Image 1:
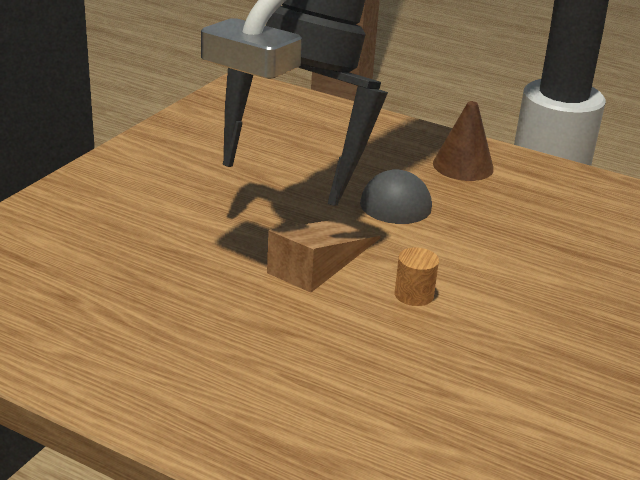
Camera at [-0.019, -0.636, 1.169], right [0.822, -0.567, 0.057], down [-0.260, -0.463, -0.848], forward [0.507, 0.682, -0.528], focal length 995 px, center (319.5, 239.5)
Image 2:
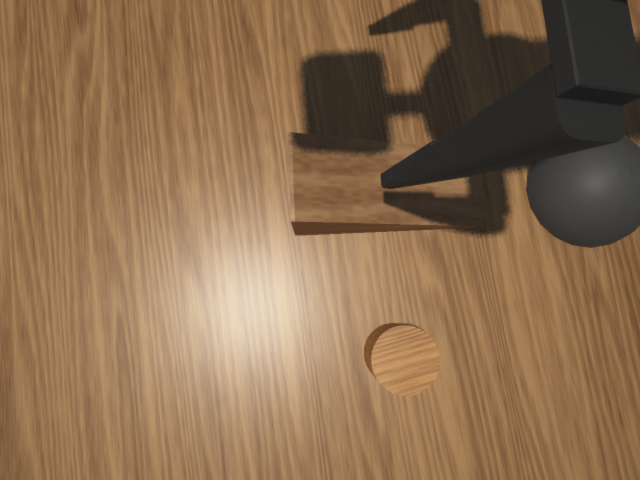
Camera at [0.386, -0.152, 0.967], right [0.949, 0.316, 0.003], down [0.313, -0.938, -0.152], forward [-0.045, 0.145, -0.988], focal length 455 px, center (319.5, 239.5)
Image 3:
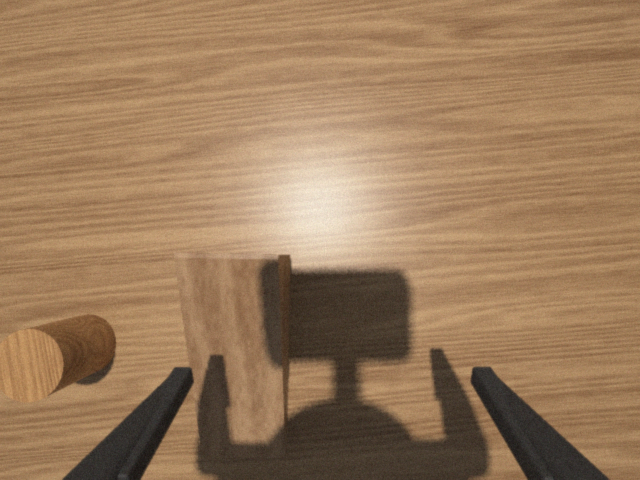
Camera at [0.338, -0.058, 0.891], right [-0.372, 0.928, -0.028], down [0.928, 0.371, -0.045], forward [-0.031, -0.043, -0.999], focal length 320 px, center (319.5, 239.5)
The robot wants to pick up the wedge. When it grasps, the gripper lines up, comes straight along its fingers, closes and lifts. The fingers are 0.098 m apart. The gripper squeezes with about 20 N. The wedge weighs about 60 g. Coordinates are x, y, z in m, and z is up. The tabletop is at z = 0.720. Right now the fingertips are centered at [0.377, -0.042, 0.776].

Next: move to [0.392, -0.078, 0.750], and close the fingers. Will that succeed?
No.

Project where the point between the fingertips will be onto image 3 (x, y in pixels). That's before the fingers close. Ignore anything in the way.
[240, 353]
